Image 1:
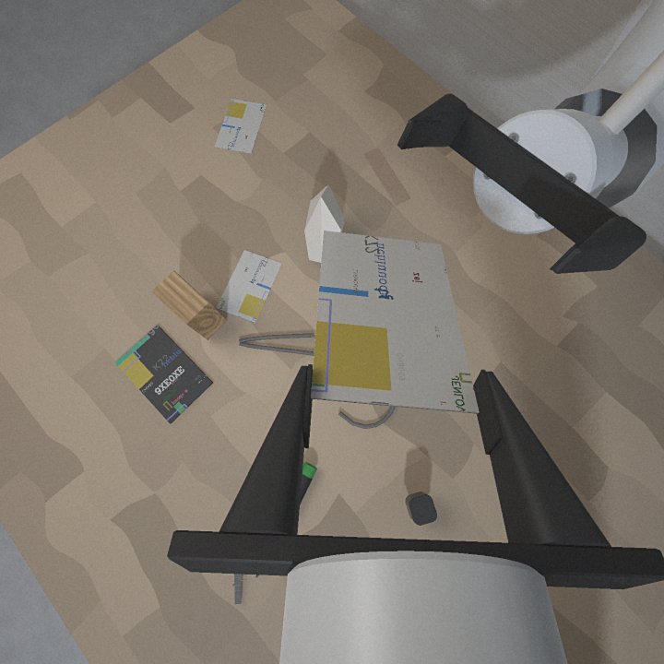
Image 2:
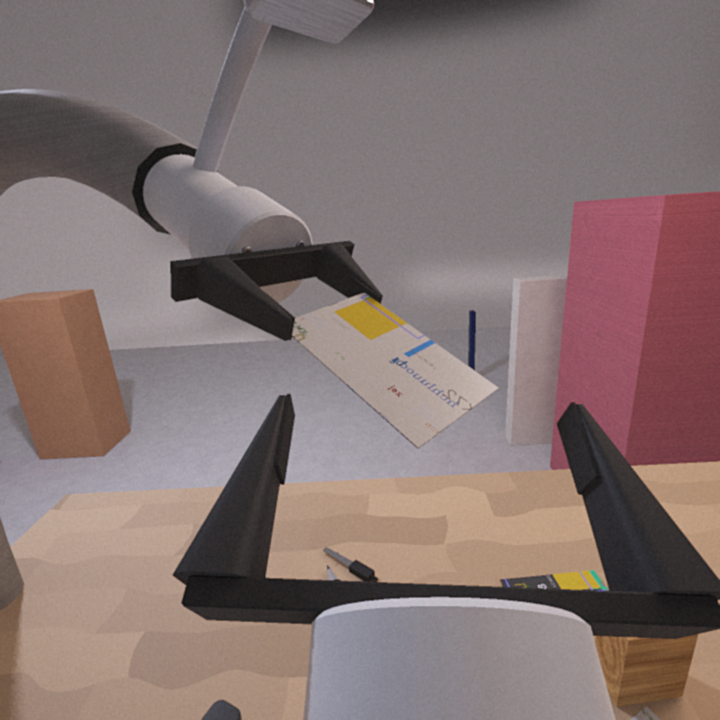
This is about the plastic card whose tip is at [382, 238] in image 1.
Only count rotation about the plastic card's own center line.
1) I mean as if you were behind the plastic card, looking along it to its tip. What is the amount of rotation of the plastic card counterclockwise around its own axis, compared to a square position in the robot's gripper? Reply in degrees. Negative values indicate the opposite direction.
-7
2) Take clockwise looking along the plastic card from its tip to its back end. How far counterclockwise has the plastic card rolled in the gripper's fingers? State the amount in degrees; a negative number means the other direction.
7
